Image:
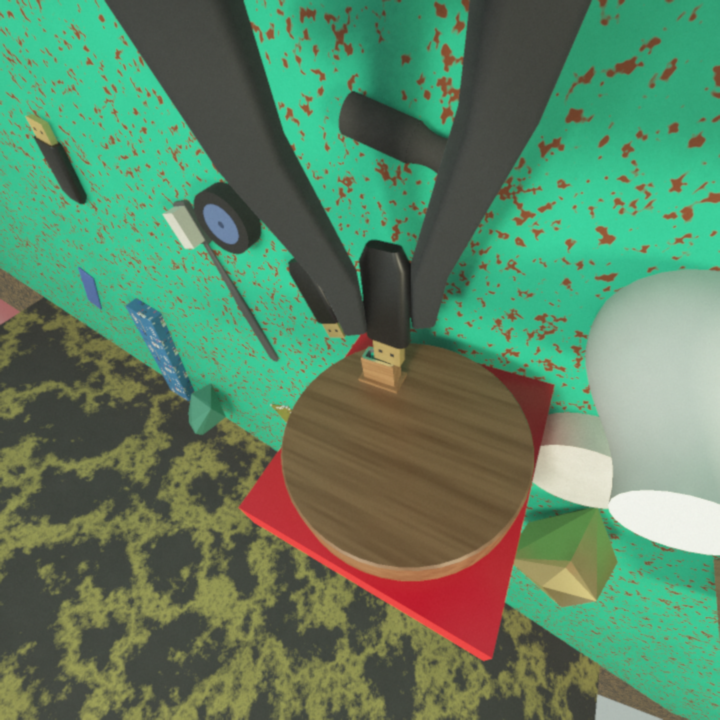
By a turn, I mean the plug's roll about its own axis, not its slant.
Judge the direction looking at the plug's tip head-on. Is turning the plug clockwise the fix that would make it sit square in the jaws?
yes
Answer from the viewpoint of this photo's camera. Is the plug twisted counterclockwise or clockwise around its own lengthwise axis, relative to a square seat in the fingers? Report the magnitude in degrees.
clockwise, 32°
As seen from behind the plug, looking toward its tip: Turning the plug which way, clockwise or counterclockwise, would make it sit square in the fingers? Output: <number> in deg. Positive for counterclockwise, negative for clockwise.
32
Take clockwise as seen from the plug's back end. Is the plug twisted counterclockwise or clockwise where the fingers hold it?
clockwise
